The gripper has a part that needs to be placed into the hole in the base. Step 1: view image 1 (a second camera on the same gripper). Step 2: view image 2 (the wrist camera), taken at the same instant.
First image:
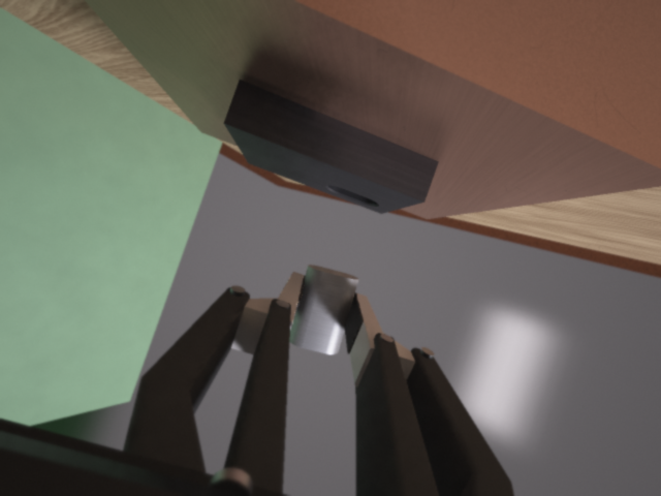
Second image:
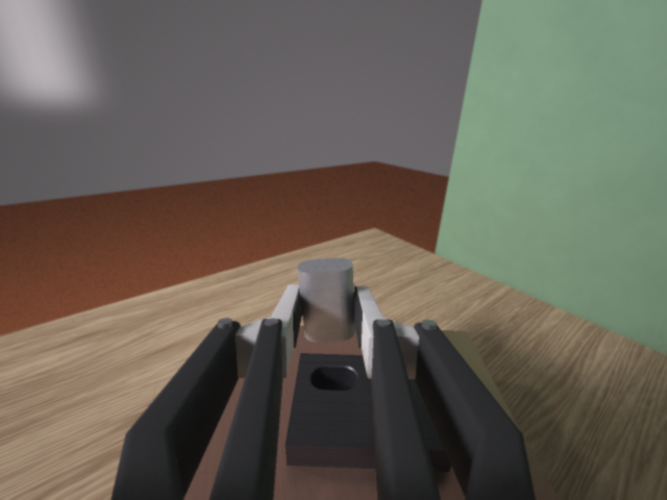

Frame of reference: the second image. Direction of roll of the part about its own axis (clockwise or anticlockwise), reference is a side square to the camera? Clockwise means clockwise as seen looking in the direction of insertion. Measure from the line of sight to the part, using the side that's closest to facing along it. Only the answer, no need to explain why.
Clockwise

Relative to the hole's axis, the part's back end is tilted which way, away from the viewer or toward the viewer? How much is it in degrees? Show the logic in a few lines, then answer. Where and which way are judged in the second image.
Leading end at x=329, y=332
30 mm back along its center line: x=325, y=276
If it were straight, that would be at x=330, y=278
The difference has a component of 2.3 px away from the viewer
At about 1.18 px/mm, that's 2.3 / 1.18 = 1.9 mm
Its back end leans asin(1.9 / 30) = 4° that way, so its leading end points toward the viewer
So: 4 deg away

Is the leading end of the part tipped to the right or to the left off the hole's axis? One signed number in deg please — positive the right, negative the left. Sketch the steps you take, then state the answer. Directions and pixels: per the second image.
Leading end at x=329, y=332
30 mm back along its center line: x=325, y=276
If it were straight, that would be at x=330, y=278
The difference has a component of 5.4 px to the left
At about 2.28 px/mm, that's 5.4 / 2.28 = 2.4 mm
Its back end leans asin(2.4 / 30) = 5° that way, so its leading end points to the right
So: +5

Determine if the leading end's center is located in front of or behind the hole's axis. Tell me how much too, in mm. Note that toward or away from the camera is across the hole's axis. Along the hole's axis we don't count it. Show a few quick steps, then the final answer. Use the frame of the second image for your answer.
The second image: leading end at x=329, y=332, hole at x=334, y=377
The first image: leading end at x=333, y=272, hole at x=352, y=196
Let g be the gap along the axis, d the offset away from the second image's camera, and s the offset to the right in the second image
s ≈ -2.7 mm
In the second image it looks 19.8 mm out along the axis: 0.66 g + 0.75 d + 0.01 s = 19.8
In the first image it looks 35.2 mm out along the axis: 0.98 g + 0.19 d - 0.02 s = 35.2
Solving: g = 37.1 mm, d = -6.2 mm
So: 6.2 mm in front

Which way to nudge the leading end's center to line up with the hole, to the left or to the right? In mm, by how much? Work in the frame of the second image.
2.7 mm right
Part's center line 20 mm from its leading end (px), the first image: x=322, y=313
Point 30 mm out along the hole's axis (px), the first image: x=331, y=255
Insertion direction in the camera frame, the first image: [0.33, -0.94, 0.01]
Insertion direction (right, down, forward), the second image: [-0.02, 0.90, 0.44]
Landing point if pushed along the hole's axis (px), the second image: x=328, y=386
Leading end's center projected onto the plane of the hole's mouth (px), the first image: x=360, y=196

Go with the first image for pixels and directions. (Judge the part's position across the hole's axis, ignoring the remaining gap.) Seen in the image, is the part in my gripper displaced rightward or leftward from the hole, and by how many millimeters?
Rightward, 3.5 mm

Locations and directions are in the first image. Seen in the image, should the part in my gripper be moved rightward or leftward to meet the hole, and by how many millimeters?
Leftward, 3.5 mm
